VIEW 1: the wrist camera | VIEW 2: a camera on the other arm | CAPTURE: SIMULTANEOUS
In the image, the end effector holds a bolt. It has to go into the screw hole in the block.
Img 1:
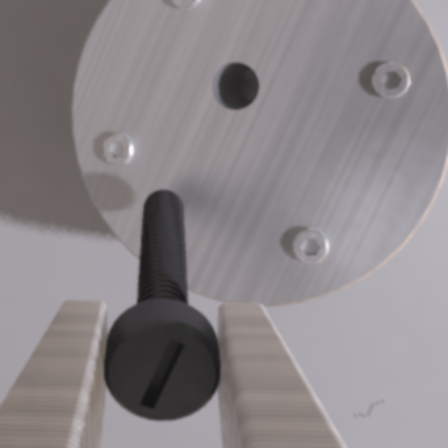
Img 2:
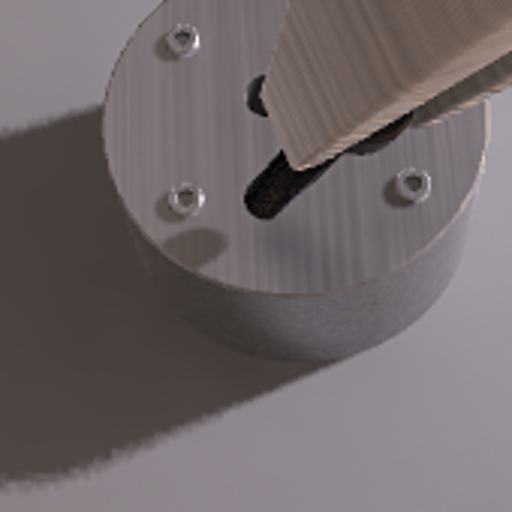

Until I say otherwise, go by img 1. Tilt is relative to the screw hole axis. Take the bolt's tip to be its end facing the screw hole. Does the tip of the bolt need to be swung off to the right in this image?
Yes.

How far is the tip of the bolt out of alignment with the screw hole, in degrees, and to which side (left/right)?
15 degrees, left

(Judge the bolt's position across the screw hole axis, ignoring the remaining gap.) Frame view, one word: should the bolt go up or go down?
up

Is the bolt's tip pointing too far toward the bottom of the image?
No

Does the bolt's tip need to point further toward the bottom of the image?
Yes

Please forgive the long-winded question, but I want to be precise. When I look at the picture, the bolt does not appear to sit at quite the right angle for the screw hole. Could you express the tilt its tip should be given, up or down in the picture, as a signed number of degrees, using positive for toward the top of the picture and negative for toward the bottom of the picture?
-14°

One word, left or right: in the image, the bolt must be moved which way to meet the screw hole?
right

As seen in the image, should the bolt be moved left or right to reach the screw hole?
Right

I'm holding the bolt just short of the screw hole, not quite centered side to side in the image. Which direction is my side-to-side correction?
Rightward.
